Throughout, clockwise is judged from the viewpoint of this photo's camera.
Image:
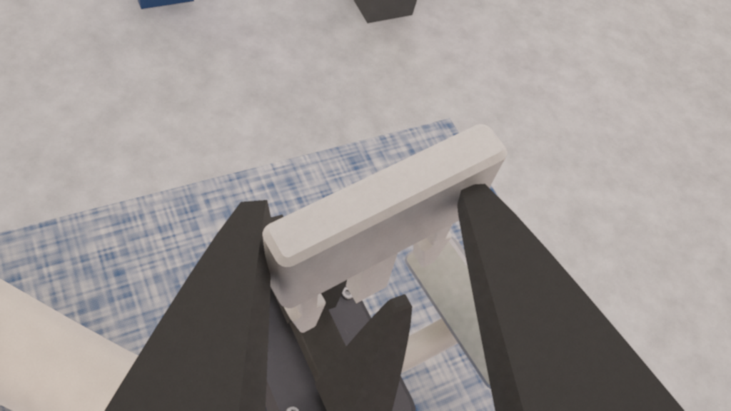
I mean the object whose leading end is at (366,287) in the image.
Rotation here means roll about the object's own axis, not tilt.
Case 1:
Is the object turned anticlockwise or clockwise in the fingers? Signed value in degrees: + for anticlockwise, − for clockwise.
26.8

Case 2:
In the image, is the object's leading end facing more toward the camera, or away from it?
away
